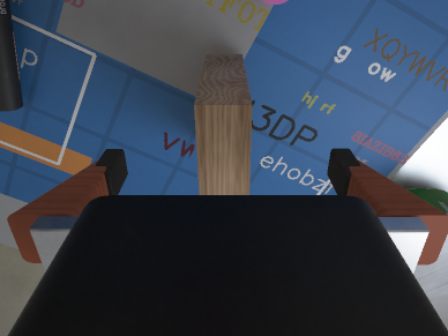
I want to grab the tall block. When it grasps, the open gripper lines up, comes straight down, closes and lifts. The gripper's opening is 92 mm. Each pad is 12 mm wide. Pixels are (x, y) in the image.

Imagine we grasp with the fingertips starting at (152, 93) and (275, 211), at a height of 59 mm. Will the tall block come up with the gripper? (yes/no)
yes
